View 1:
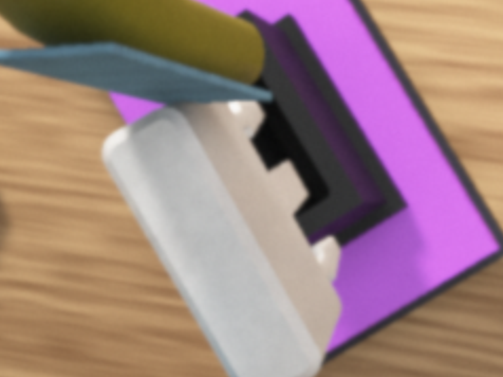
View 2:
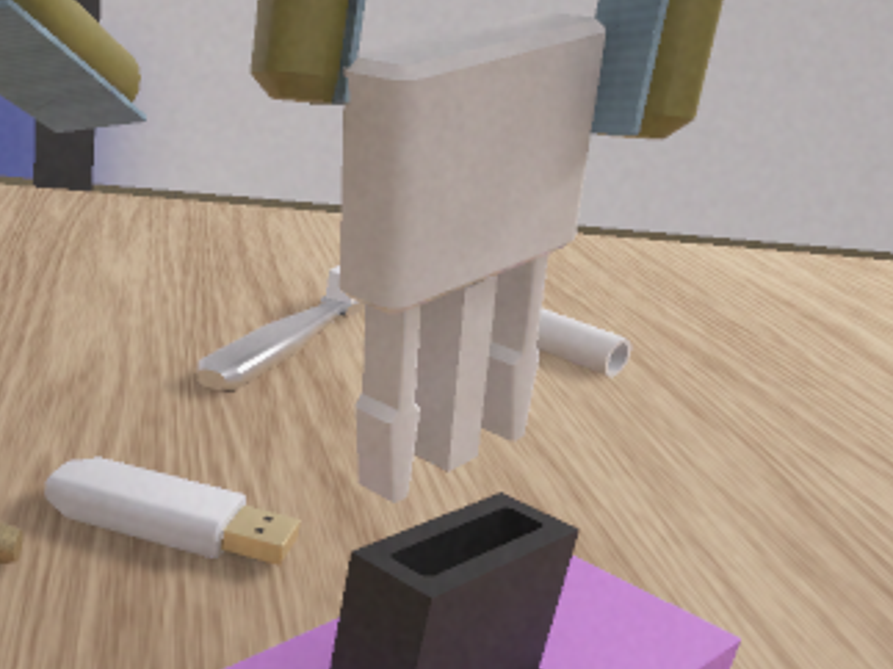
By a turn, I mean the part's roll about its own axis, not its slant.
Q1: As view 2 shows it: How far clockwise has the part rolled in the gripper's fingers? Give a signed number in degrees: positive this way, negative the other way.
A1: -28

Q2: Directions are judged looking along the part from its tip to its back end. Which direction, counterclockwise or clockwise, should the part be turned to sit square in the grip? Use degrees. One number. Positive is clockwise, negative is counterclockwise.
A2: -28
